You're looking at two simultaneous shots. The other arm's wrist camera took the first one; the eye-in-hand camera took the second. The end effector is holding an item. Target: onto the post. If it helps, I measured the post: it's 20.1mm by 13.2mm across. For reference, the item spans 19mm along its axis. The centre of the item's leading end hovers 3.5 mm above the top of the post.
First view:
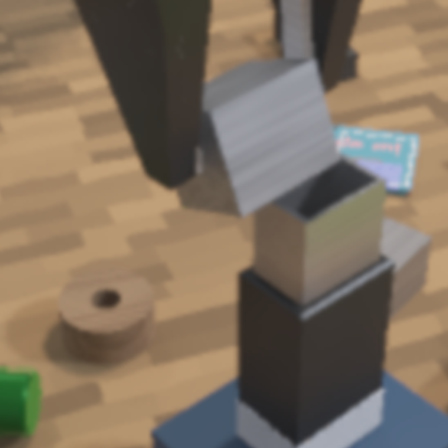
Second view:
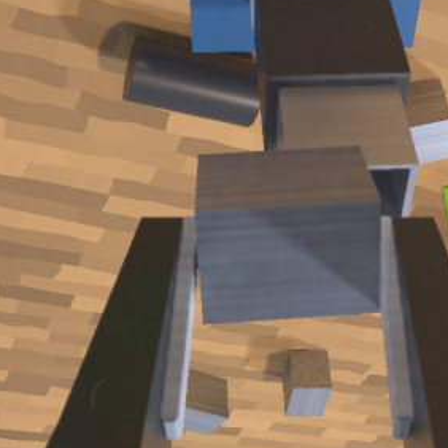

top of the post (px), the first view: [320, 184]
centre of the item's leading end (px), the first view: [261, 184]
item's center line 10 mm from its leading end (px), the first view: [245, 131]
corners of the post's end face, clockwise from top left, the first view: [253, 190], [334, 148], [387, 179], [306, 224]
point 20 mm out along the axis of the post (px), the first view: [325, 87]
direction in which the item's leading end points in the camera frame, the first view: [0.29, 0.91, 0.31]
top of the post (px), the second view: [350, 195]
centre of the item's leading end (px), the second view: [281, 200]
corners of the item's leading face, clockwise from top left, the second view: [198, 153], [359, 144], [359, 244], [205, 254]
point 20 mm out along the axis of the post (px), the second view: [369, 303]
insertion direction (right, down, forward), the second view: [-0.08, -0.69, 0.72]
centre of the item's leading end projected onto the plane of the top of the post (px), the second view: [279, 183]
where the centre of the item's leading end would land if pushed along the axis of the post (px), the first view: [261, 201]

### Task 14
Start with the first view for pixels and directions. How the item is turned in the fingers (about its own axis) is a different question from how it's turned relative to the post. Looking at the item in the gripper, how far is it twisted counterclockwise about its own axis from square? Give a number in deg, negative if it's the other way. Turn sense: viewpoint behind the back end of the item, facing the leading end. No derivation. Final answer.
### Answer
+1.7

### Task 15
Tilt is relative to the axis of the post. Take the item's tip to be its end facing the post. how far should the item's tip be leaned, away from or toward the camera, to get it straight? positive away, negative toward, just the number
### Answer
+15.7°

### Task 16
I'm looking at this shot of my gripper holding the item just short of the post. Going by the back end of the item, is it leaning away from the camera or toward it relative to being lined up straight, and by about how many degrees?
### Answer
Away from the camera, 15.7°

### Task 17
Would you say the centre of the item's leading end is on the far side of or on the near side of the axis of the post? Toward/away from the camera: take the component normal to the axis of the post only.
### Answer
near side

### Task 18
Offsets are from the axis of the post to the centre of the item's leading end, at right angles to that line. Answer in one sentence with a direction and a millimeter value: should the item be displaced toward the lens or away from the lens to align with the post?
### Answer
It should be displaced 5 mm away from the lens.

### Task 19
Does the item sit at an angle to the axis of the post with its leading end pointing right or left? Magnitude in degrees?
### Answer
16.6° right
